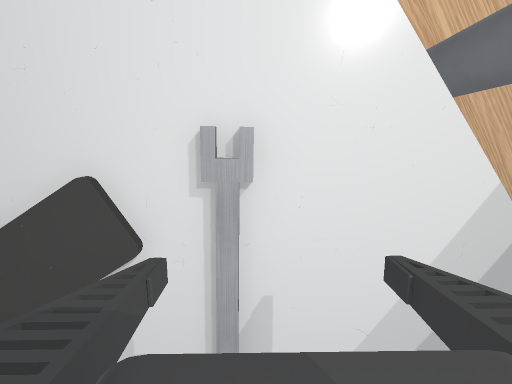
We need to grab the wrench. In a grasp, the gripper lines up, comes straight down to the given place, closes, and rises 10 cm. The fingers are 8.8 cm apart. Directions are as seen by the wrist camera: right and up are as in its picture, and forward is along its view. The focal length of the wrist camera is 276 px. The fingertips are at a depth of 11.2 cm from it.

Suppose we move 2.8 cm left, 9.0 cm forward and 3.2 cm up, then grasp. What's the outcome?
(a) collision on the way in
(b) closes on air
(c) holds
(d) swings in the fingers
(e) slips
c

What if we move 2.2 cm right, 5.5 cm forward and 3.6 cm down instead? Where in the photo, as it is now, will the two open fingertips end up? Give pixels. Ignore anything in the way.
(233, 303) and (378, 302)

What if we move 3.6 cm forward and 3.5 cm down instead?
(188, 316) and (353, 315)
